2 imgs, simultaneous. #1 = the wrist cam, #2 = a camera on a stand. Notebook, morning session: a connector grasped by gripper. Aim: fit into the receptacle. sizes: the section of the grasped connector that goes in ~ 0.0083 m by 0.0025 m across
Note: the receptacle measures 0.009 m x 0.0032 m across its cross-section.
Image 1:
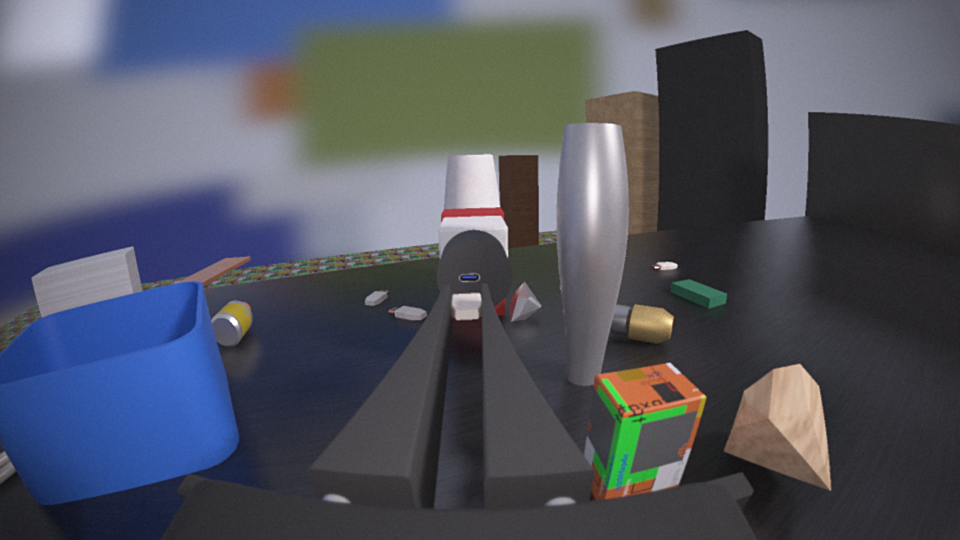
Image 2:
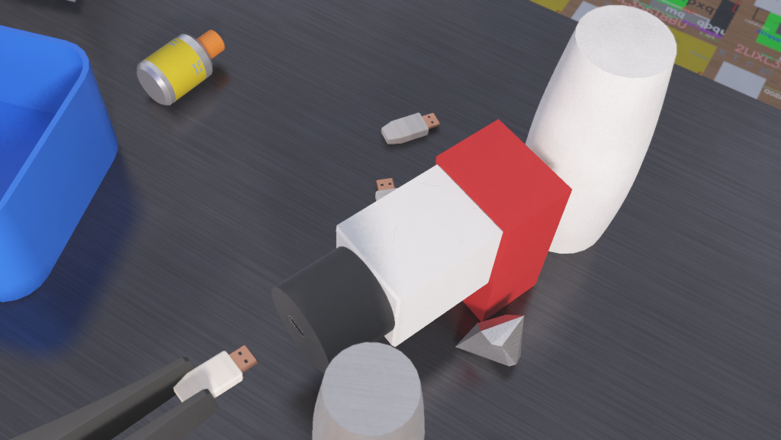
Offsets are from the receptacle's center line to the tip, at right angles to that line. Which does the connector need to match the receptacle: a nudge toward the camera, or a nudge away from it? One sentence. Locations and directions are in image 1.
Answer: It needs a nudge toward the camera.
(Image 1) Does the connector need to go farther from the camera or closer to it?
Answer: Closer to the camera, by 2.5 mm.
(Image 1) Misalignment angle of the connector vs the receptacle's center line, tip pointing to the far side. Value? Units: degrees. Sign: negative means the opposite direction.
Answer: 5.0
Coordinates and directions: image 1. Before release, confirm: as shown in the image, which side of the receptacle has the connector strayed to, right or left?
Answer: Left
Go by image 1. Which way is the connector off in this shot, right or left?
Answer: It's off to the left.
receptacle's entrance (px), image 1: (469, 277)
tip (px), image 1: (466, 295)
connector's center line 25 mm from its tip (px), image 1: (466, 312)
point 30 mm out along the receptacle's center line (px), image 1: (469, 299)
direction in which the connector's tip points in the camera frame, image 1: [-0.04, -0.18, 0.98]
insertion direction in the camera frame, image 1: [-0.02, -0.27, 0.96]
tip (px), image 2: (251, 353)
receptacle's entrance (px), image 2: (296, 326)
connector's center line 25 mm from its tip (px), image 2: (187, 393)
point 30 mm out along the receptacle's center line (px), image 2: (222, 374)
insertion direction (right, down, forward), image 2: [0.79, -0.49, 0.37]
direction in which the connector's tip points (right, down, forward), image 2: [0.77, -0.46, 0.45]
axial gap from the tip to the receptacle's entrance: 17.8 mm
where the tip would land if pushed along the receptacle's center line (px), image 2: (294, 326)
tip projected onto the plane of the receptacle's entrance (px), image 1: (466, 282)
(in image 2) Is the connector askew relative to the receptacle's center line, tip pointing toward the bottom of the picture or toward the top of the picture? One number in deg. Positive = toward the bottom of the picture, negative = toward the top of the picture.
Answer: 0.7
